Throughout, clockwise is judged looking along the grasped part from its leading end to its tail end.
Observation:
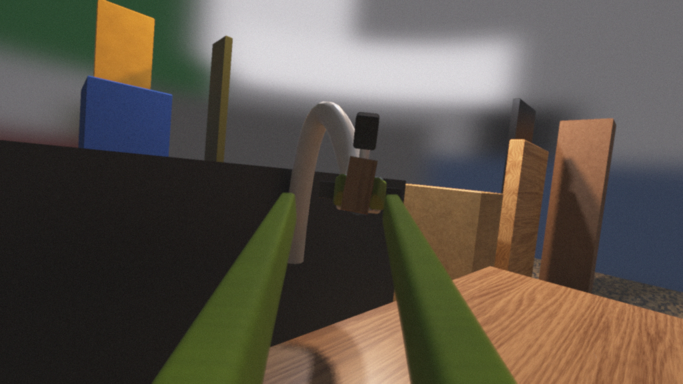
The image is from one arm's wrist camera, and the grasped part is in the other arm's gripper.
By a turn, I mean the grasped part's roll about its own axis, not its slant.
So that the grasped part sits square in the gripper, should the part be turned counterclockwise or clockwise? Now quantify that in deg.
5 deg counterclockwise

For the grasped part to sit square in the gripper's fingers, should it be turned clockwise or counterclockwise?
Counterclockwise
